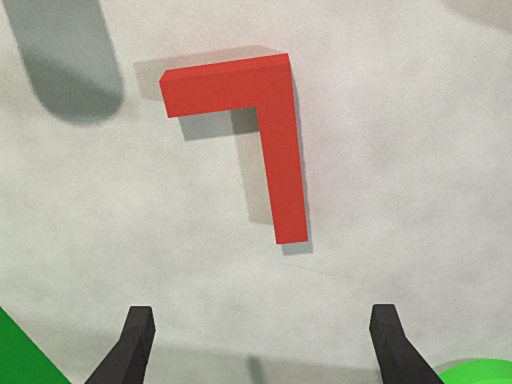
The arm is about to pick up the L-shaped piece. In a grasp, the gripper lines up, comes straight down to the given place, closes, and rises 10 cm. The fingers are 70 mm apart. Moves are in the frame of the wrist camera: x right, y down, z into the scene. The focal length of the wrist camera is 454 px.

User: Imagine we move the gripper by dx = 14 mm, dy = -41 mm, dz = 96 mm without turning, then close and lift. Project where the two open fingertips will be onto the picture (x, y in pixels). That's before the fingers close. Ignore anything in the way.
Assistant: [220, 191] and [351, 190]

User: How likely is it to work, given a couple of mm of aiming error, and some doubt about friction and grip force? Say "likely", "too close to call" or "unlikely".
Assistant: too close to call
